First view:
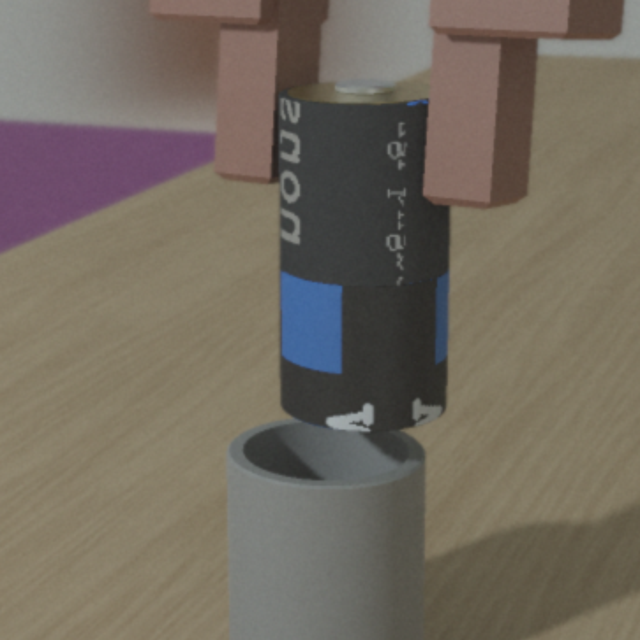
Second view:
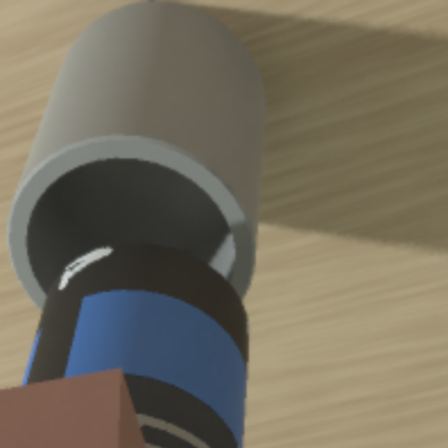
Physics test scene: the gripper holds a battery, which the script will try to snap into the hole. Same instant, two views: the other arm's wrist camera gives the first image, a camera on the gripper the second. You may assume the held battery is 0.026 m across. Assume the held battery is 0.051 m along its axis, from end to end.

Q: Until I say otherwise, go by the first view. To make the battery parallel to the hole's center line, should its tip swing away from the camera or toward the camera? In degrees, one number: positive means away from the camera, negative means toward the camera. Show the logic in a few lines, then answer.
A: If it were straight, the battery would be seen about 71° from end-on
It's seen about 71° from end-on
Its back end leans 71 - 71 = 0°
So: 0

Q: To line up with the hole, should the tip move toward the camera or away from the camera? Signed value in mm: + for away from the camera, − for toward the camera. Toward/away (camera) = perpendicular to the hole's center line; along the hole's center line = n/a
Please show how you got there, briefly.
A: The first view: tip at [362, 405], hole at [325, 449]
The second view: tip at [145, 331], hole at [130, 256]
Let g be the gap along the axis, d the offset away from the first view's camera, and s the offset to the right in the first view
s ≈ 5.8 mm
In the first view it looks 7.0 mm out along the axis: 0.93 g + 0.36 d = 7.0
In the second view it looks 8.4 mm out along the axis: 0.58 g - 0.65 d + 0.49 s = 8.4
Solving: g = 8.1 mm, d = -1.4 mm
So: 1.4

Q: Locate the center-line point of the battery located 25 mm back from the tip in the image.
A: [364, 251]

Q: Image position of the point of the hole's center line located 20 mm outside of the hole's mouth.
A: [325, 329]

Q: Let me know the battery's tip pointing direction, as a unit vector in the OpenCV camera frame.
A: [0.02, 0.98, 0.22]

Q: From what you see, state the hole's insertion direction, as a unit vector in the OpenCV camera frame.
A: [0.03, 0.97, 0.23]

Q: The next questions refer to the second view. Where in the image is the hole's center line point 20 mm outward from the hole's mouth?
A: [108, 360]

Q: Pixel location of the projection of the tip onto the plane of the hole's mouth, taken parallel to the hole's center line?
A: [152, 292]

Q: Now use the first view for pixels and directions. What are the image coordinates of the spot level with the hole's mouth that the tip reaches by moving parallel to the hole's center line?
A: [362, 453]
